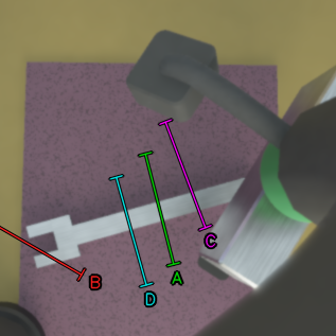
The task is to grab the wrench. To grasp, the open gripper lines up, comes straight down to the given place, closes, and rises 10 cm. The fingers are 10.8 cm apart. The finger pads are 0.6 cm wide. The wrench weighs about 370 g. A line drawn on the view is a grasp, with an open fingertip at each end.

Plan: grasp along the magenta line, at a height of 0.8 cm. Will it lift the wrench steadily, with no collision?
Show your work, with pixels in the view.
Open fingertips: [165, 122] and [205, 227]
Way in: clear.
The fingers overlap it by 0.3 cm from their tips.
Width at the pads: 1.8 cm
Once gripped, the pads press on it about 5° from head-on.
Weight: about 370 g
Center of mass: [132, 218], 6.2 cm horizontally from the middle of where it's gripped
That's more twist than the pads can resist.
Answer: No
